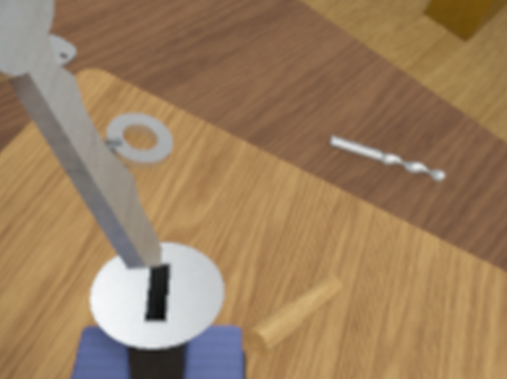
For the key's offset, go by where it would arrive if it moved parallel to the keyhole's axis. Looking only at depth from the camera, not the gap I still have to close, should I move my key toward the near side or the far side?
Toward the near side.
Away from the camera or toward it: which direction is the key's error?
Away from the camera.
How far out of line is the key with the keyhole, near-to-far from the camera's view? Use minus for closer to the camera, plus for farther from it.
+2 mm
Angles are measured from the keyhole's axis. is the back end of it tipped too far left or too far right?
left
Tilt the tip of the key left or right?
Left
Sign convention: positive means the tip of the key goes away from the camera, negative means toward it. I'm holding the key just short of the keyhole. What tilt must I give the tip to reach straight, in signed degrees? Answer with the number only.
3
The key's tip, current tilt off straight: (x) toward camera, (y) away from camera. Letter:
x
